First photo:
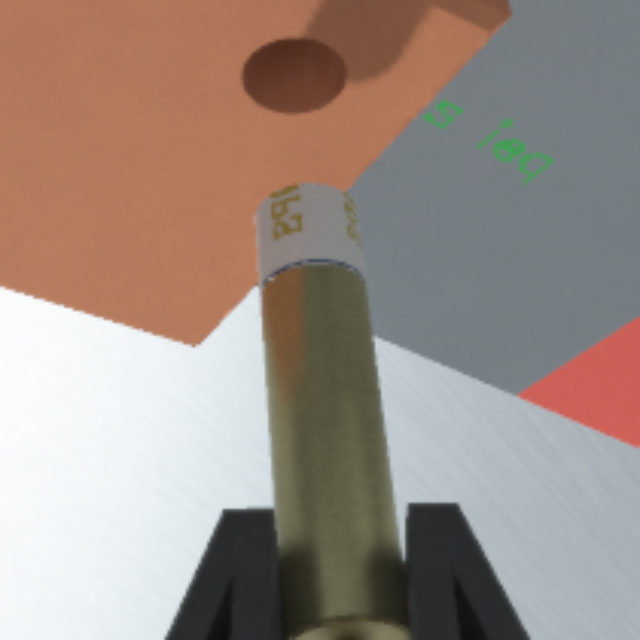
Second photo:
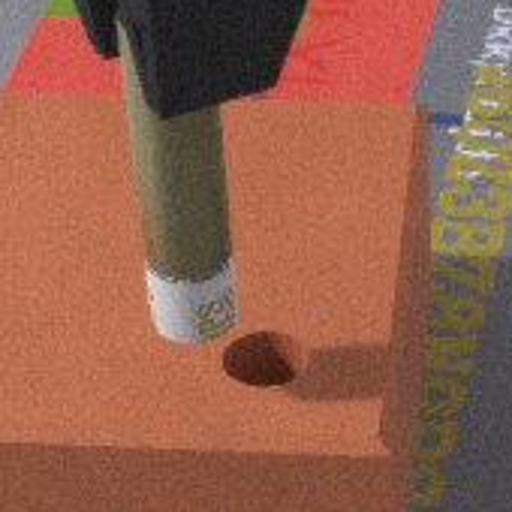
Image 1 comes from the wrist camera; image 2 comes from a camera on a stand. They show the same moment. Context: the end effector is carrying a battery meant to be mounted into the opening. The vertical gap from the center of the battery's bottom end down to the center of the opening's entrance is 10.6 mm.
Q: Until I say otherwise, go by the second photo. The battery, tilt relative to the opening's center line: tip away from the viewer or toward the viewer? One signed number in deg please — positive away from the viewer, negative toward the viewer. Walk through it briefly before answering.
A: Tip at (195, 316)
20 mm back along its center line: (181, 186)
If it were straight, that would be at (185, 180)
The difference has a component of 5.0 px toward the viewer
At about 4.98 px/mm, that's 5.0 / 4.98 = 1.0 mm
Its rear end leans asin(1.0 / 20) = 3° that way, so its tip points away from the viewer
Answer: 3

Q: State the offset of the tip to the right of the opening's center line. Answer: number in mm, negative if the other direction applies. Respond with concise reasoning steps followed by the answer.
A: Tip at (195, 316), opening at (265, 358)
Gap along the axis ≈ 10.6 mm
Pushed straight in, it lands at (200, 384)
Its miss has a component of 66.7 px to the left
Scale that way ≈ 8.08 px/mm
Offset = 66.7 / 8.08 = 8.3 mm
Answer: -8.3

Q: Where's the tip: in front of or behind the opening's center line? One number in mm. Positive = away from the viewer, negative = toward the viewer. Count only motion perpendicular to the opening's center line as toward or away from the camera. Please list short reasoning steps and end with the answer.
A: The second photo: tip at (195, 316), opening at (265, 358)
The first photo: tip at (305, 212), opening at (294, 76)
Let g be the gap along the axis, d the offset away from the second photo's camera, and s the offset to the right in the second photo
s ≈ -8.3 mm
In the second photo it looks 5.5 mm out along the axis: 0.78 g + 0.63 d + 0.01 s = 5.5
In the first photo it looks 0.5 mm across the axis (right is positive): -0.91 d + 0.41 s = 0.5
Solving: g = 10.6 mm, d = -4.3 mm
Answer: -4.3
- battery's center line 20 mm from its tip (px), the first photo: (322, 382)
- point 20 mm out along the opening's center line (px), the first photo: (301, 226)
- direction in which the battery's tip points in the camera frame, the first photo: [-0.08, -0.74, 0.67]
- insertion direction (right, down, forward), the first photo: [-0.04, -0.72, 0.70]
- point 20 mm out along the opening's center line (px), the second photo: (258, 228)
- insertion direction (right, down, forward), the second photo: [0.03, 0.77, 0.64]
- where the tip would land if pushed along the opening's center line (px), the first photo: (301, 138)

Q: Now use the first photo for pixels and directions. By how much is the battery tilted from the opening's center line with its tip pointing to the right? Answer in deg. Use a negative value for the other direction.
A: -2

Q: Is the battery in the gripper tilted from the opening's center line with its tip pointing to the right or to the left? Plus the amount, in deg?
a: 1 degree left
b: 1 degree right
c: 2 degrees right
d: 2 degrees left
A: d
